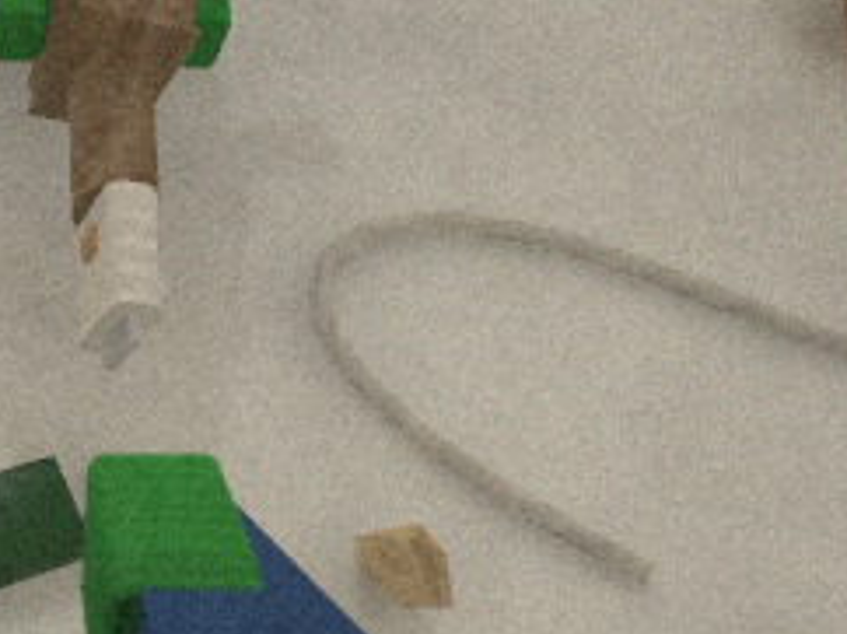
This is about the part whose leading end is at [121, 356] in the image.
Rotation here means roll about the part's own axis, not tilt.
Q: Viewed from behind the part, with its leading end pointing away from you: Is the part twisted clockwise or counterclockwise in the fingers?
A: Counterclockwise
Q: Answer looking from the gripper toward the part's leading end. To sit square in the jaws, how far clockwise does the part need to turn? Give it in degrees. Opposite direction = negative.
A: 11
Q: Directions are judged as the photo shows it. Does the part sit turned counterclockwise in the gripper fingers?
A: No
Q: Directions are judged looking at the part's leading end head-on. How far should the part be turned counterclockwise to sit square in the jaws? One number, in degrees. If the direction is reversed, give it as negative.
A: 11
